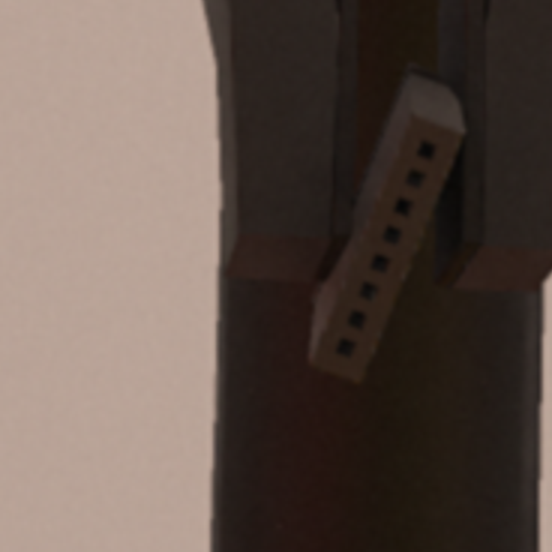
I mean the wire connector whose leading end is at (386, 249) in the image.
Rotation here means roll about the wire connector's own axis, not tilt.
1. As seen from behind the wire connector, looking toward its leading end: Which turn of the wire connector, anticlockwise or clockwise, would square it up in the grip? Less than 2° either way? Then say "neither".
Clockwise

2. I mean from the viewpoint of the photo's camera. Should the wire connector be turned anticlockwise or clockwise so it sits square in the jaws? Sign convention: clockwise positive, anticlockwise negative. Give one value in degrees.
-17

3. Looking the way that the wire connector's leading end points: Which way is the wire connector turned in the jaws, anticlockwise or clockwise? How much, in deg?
17° anticlockwise

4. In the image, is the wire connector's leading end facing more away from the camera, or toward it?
Toward

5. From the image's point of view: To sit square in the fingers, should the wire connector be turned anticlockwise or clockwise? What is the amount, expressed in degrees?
17° anticlockwise
